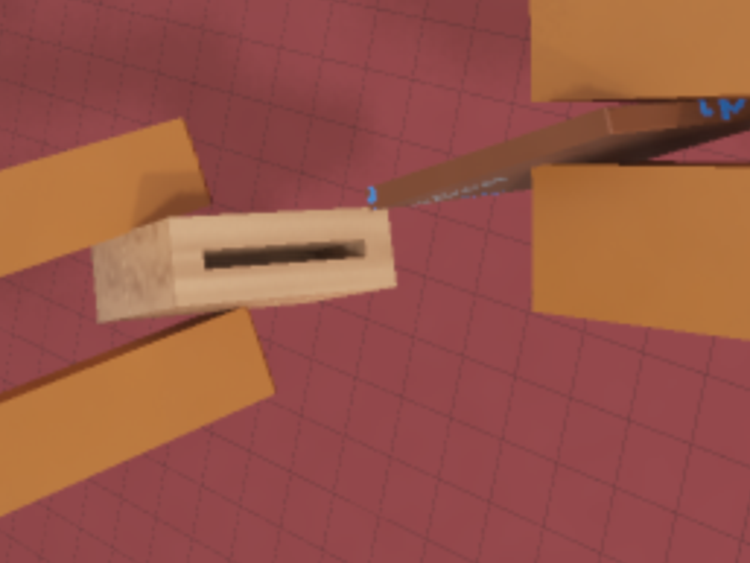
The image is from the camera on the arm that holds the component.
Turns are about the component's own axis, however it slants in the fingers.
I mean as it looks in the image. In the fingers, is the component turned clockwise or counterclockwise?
Counterclockwise

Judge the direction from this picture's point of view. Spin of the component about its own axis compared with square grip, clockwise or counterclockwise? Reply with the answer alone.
Counterclockwise

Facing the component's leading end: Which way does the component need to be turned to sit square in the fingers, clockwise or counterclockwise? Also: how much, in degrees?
4° counterclockwise
